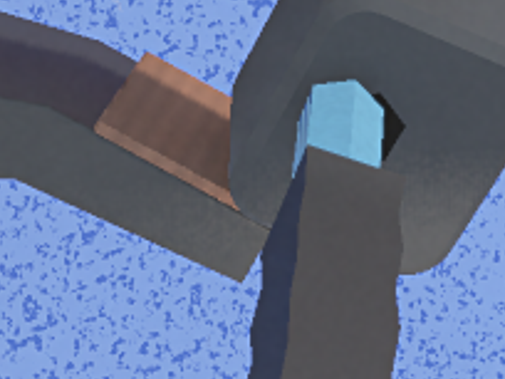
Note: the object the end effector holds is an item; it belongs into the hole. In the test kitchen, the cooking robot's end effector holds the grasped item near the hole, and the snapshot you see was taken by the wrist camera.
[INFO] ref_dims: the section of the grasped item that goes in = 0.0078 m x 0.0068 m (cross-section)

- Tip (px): [341, 112]
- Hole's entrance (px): [359, 129]
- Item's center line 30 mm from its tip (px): [323, 315]
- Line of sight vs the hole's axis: 32°
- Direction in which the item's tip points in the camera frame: [0.05, -0.56, 0.83]
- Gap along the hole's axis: 0.12 cm
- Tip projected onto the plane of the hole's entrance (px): [340, 105]

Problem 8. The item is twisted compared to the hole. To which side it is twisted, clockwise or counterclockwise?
Counterclockwise

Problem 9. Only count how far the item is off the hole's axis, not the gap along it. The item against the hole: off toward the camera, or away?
toward the camera

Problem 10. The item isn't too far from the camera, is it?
No, it isn't.

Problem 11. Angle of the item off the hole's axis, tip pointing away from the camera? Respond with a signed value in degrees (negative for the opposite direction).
-1

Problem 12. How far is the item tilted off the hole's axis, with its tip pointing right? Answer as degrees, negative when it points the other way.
5

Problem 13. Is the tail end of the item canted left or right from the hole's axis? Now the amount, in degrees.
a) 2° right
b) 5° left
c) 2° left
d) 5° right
b
